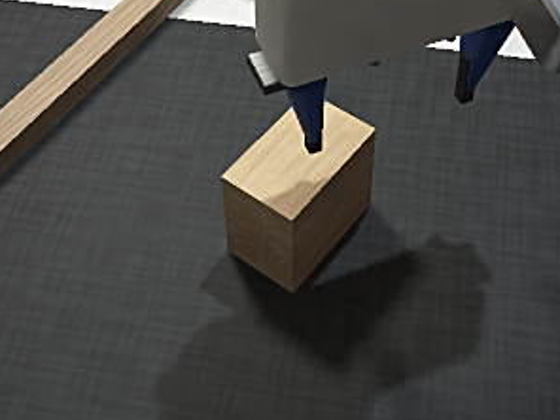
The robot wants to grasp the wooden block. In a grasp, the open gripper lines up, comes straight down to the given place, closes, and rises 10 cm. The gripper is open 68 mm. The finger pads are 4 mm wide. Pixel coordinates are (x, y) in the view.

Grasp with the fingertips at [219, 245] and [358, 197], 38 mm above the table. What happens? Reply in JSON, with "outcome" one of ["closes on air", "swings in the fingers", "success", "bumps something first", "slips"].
{"outcome": "slips"}
